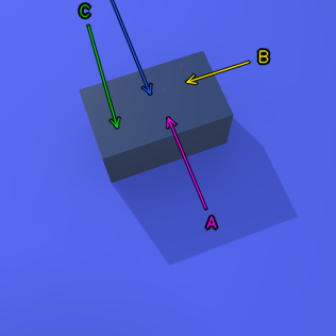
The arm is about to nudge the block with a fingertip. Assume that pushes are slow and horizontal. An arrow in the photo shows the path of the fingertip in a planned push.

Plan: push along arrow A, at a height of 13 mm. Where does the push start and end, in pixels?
From (205, 208) to (168, 118)

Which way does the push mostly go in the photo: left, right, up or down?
up

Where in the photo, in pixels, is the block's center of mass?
(156, 117)

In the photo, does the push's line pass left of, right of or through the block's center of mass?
Right of it

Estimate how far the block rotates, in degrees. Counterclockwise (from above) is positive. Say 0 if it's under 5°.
25
